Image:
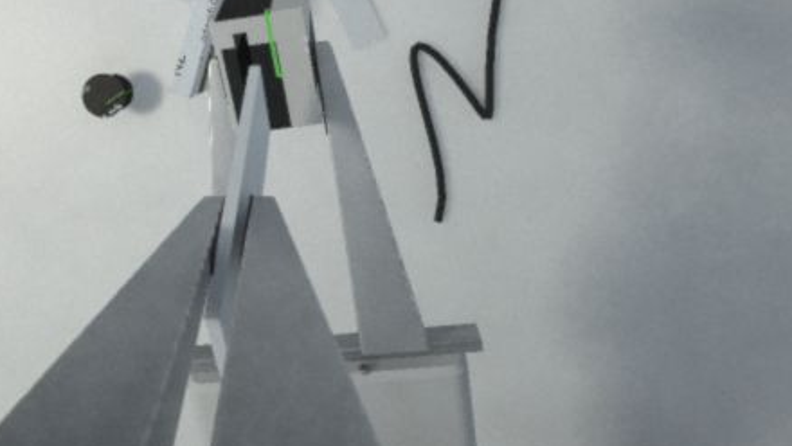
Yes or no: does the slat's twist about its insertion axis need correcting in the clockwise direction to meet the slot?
No
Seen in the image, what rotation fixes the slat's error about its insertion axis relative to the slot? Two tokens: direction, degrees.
anticlockwise 4
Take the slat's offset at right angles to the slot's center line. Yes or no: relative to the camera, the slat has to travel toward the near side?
Yes
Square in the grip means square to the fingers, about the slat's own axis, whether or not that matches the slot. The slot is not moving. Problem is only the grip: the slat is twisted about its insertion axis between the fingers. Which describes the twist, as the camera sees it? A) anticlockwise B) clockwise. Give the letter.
A
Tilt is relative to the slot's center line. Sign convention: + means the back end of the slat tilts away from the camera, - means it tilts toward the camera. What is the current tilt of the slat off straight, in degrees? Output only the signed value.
+11
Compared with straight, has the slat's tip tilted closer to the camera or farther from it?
Closer to the camera.
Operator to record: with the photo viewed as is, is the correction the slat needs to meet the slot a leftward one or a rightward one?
Leftward
